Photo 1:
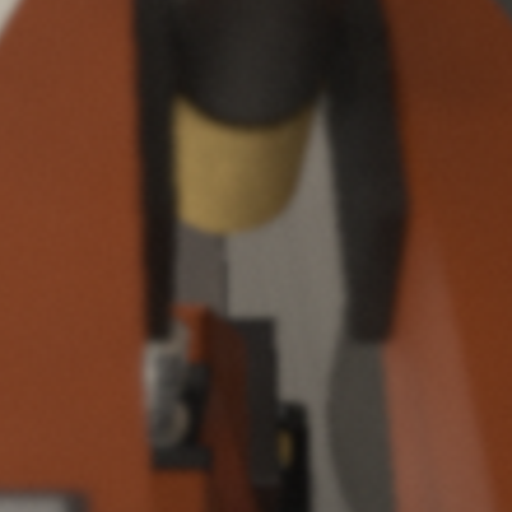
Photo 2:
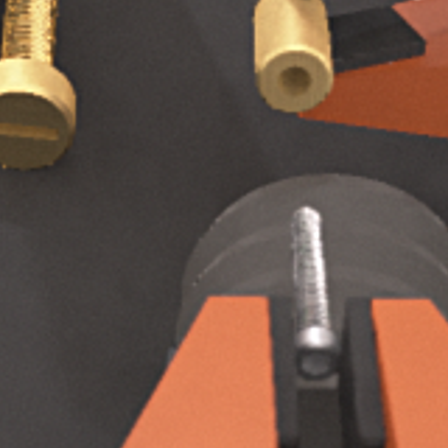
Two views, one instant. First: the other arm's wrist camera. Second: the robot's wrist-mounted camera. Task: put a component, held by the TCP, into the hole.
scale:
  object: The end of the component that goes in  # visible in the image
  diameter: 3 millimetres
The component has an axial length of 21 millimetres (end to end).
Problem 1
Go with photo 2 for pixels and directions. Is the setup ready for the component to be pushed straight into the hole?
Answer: No. Shift the component 2 mm to the far side. Then push it straight in.
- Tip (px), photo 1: (169, 334)
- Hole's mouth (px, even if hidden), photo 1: (227, 168)
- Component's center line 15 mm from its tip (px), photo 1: (158, 402)
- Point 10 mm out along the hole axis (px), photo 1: (216, 232)
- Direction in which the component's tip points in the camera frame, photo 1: [0.04, -0.42, -0.91]
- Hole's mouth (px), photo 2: (294, 81)
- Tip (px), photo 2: (305, 220)
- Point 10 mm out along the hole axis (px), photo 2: (298, 130)
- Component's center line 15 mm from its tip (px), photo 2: (312, 318)
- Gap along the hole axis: 29 mm
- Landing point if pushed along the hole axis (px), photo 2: (294, 65)
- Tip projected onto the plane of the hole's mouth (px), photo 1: (193, 166)
